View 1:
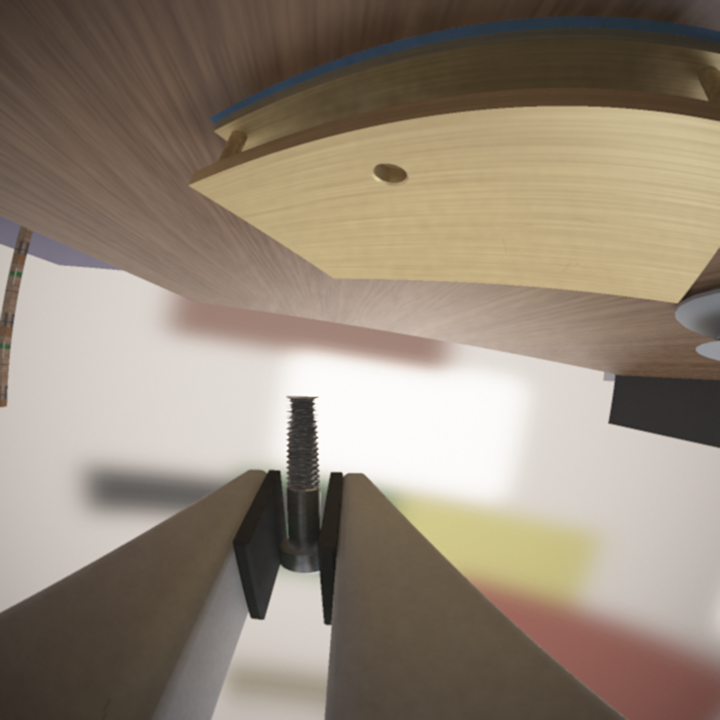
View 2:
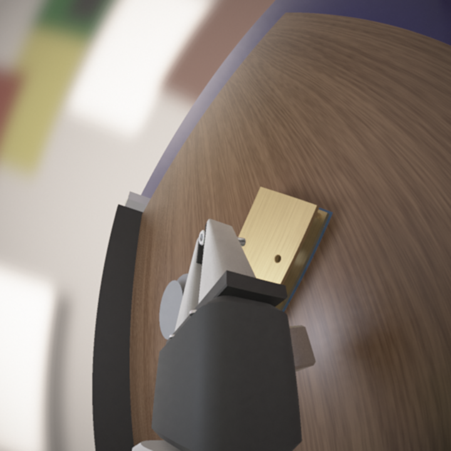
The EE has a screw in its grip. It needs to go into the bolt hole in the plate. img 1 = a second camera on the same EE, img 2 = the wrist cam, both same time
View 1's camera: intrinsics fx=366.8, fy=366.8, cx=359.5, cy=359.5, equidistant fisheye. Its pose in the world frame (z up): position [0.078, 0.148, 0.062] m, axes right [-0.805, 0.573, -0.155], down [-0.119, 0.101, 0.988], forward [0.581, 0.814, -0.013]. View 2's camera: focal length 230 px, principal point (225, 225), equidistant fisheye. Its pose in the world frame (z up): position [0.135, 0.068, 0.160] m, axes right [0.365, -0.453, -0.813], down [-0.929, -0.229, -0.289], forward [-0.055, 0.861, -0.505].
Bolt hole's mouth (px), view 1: (389, 174)
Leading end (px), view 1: (302, 395)
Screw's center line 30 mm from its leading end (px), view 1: (305, 560)
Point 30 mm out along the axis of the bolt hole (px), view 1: (357, 319)
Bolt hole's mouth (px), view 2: (277, 258)
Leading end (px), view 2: (243, 242)
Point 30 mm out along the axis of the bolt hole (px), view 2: (252, 252)
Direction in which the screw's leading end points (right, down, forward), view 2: [0.87, 0.12, 0.47]
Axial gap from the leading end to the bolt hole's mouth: 44.7 mm
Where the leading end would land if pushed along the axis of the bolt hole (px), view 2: (282, 253)
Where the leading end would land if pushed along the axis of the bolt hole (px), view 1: (357, 171)
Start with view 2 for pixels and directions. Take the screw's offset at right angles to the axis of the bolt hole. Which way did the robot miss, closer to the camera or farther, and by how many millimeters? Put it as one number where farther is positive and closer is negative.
-3.9 mm
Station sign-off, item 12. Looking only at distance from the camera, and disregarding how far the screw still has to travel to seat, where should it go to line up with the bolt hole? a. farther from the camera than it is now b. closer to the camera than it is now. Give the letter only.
a
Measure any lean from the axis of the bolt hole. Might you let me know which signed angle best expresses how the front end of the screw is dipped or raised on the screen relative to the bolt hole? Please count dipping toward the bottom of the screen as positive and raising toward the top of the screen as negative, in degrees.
-9°
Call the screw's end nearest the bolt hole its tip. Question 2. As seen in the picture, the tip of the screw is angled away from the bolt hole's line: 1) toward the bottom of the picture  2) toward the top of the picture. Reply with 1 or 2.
2
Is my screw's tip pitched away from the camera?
No.
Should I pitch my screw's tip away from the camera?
Yes.
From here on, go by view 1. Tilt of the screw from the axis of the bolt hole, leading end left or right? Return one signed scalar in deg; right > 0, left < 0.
-12
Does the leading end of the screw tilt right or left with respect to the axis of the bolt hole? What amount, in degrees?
Left, 12°
